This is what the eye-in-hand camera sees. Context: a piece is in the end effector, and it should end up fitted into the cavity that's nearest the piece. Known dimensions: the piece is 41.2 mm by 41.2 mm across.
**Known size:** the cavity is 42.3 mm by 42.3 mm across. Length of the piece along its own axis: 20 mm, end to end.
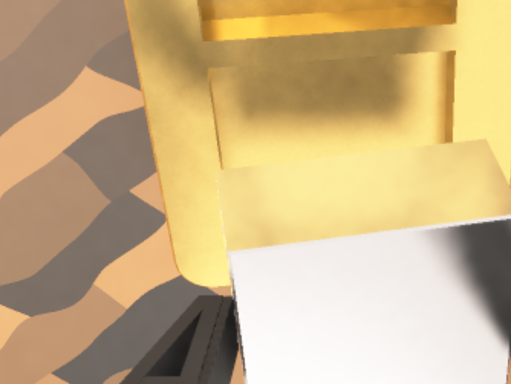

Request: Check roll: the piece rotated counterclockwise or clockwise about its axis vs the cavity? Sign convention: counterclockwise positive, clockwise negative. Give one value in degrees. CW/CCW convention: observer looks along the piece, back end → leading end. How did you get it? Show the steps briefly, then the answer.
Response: Across its leading end, its midline runs from (229, 276) to (478, 243)
Matched to the cavity, that would run from (229, 277) to (478, 242)
So it's rolled about 0°
=> 0
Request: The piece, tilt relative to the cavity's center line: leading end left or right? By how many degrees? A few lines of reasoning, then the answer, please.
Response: Leading end at (356, 259)
20 mm back along its center line: (381, 342)
If it were straight, that would be at (372, 343)
The difference has a component of 8.9 px right
At about 6.71 px/mm, that's 8.9 / 6.71 = 1.3 mm
Its back end leans asin(1.3 / 20) = 4° that way, so its leading end points left
=> 4° left
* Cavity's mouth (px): (338, 163)
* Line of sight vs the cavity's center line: 34°
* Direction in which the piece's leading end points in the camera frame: [-0.23, -0.65, 0.72]
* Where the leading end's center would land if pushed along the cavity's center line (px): (338, 161)
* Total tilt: 4°
